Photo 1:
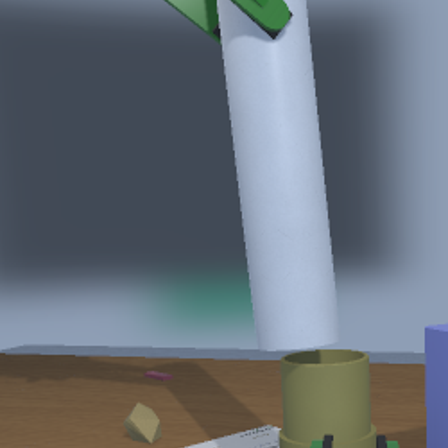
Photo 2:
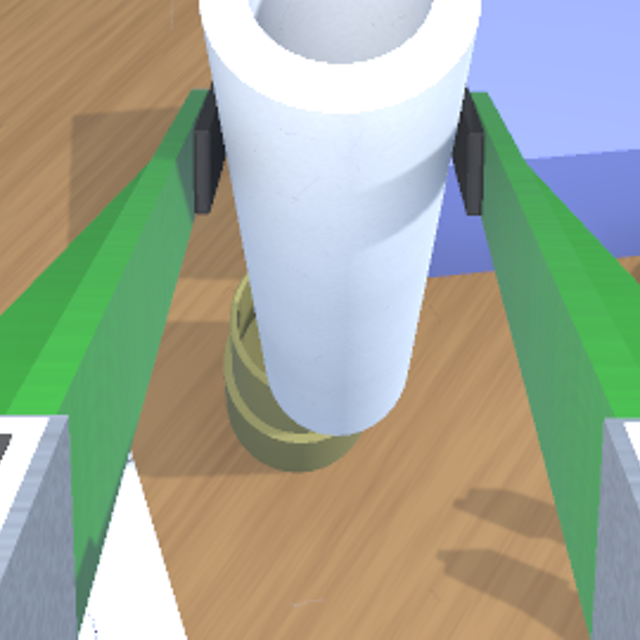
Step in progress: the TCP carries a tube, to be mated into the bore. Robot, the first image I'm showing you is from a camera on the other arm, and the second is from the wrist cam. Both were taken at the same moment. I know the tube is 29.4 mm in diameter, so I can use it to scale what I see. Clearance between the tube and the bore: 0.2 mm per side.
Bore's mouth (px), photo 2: x=306, y=315
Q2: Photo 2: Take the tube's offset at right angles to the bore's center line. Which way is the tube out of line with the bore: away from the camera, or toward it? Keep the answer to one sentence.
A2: It is out of line toward the camera.
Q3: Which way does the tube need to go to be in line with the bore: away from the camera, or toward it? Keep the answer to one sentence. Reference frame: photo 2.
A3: It needs to go away from the camera.
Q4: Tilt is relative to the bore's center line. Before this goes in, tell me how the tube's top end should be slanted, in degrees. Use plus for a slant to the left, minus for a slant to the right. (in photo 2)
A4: -2.7°
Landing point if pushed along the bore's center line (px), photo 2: x=335, y=368
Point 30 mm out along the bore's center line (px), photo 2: x=311, y=258
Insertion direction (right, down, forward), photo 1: [0.03, 0.99, 0.15]
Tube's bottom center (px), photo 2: x=337, y=358
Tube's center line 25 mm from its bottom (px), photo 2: x=337, y=320
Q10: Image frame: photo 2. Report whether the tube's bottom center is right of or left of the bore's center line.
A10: Right
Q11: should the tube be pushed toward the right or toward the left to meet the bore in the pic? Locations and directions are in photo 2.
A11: toward the left
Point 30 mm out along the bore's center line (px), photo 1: x=321, y=275
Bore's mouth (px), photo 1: x=324, y=356
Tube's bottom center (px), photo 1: x=299, y=343
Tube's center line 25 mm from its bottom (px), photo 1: x=291, y=273
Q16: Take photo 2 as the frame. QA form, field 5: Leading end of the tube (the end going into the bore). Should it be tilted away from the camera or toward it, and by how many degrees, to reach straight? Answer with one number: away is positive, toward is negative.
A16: -3.2°
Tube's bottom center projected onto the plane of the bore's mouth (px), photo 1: x=300, y=362
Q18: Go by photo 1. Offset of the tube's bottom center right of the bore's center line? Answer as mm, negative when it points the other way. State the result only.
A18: -8.9
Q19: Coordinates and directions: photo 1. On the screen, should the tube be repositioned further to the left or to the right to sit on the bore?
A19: It should be repositioned further to the right.
